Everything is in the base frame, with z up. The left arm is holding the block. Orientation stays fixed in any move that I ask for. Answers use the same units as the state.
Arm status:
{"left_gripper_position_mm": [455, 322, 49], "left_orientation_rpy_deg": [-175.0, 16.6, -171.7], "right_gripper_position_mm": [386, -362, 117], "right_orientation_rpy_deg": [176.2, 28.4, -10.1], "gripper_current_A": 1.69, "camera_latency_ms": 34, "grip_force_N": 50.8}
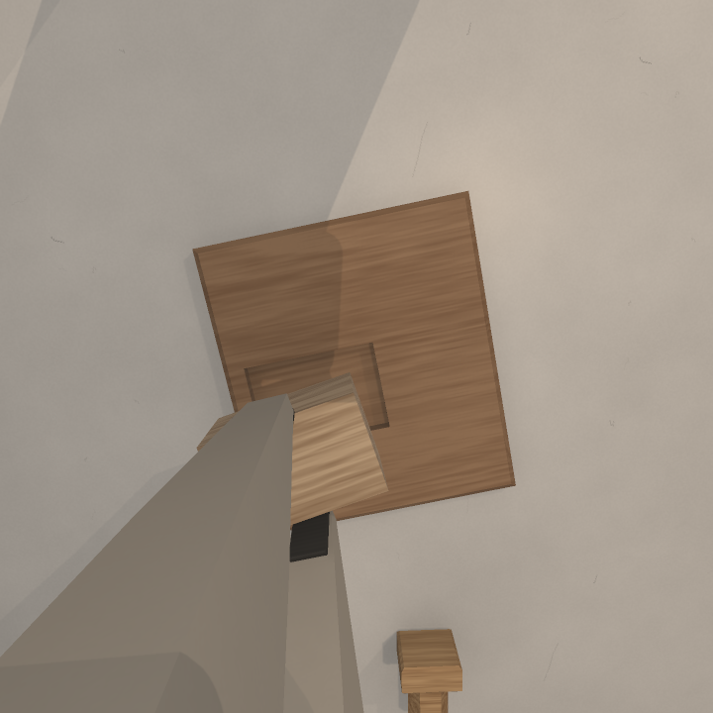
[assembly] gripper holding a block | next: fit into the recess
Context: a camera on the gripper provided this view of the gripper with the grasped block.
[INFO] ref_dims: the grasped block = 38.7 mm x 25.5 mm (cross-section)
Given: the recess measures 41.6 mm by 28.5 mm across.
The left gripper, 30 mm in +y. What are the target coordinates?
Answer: [455, 352, 49]
